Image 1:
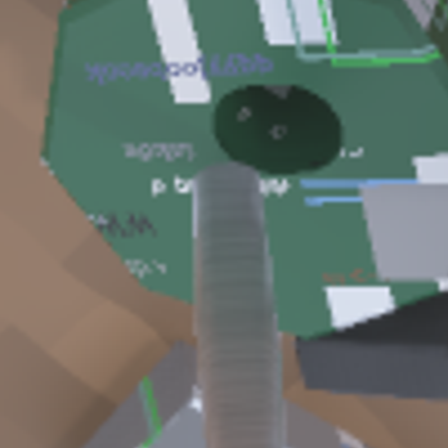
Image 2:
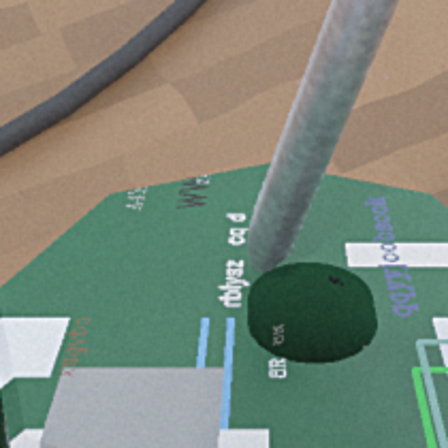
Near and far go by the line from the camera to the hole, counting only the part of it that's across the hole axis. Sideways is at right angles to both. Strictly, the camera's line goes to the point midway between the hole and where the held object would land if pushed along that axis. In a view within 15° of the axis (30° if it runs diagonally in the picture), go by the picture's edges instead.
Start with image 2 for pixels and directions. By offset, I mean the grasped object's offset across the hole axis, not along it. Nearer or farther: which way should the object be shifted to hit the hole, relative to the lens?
Nearer
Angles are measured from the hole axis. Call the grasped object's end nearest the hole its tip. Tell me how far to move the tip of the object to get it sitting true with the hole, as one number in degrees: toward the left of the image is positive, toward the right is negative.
-15°
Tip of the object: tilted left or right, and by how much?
Left by 15°
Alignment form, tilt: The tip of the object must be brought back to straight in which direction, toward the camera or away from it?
The tip must be brought back 20° toward the camera.
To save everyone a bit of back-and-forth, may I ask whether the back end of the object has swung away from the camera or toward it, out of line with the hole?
Toward
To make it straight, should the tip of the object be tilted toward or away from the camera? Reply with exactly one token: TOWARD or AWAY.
TOWARD
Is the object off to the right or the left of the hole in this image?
The left
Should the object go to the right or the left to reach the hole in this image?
The right
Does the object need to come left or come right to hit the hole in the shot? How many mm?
Right, 5.0 mm
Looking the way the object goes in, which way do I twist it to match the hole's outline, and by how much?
Counterclockwise, 7°
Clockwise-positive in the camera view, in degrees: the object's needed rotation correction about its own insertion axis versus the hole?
-7°
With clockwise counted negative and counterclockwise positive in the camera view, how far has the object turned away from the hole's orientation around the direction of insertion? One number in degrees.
-7°
